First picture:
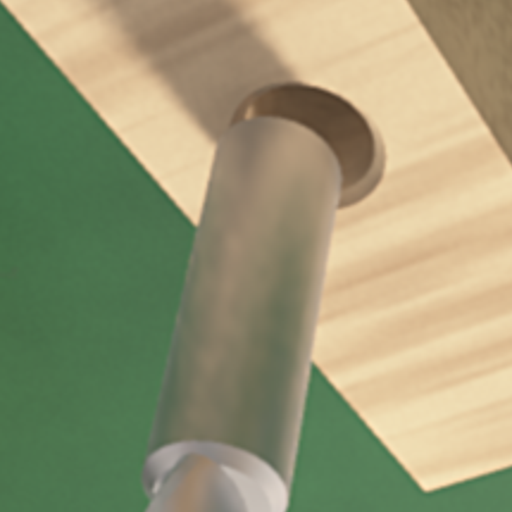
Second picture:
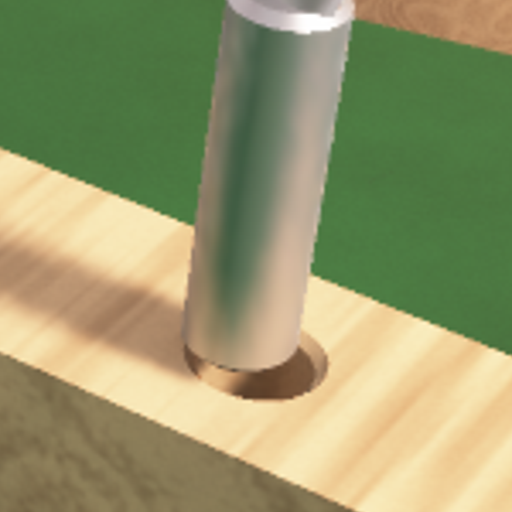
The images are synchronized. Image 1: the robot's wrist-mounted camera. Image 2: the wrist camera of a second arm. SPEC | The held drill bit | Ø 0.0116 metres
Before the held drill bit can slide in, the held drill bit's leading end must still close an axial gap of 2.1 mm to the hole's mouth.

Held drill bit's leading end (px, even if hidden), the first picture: (279, 161)
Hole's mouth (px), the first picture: (308, 148)
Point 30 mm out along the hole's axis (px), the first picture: (263, 390)
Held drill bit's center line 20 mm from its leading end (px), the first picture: (248, 319)
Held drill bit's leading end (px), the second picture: (237, 344)
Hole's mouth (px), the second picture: (255, 357)
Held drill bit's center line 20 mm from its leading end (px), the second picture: (263, 174)
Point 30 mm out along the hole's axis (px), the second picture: (296, 99)
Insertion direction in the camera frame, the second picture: [-0.04, 0.80, 0.59]
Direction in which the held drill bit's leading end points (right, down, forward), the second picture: [-0.04, 0.80, 0.59]
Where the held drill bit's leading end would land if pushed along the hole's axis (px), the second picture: (235, 361)
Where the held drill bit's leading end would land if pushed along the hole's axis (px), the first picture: (282, 146)
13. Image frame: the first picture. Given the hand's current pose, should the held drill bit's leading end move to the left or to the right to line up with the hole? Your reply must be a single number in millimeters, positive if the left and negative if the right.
-2
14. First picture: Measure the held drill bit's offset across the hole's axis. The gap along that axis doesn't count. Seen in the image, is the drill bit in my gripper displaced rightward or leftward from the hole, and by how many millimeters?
Leftward, 2 mm
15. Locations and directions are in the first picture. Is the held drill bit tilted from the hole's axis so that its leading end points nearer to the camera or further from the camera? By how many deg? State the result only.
0 degrees
